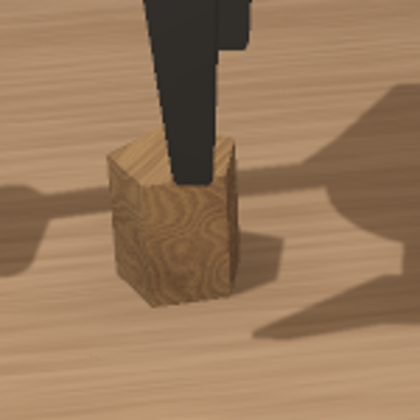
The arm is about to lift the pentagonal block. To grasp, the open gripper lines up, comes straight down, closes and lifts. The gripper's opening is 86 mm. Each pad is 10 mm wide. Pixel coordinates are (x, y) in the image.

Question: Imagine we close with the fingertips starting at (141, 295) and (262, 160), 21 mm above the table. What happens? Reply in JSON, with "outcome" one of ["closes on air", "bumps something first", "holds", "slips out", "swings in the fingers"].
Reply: {"outcome": "holds"}
